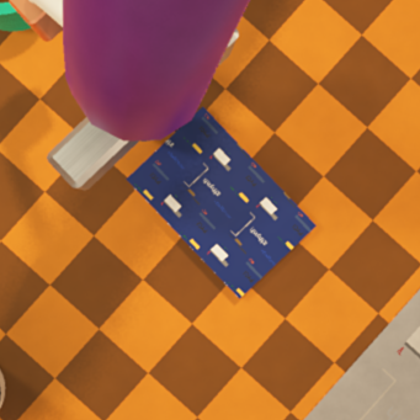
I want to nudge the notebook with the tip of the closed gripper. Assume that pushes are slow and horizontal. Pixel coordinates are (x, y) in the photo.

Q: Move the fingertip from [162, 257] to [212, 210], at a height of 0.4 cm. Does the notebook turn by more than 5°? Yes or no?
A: No
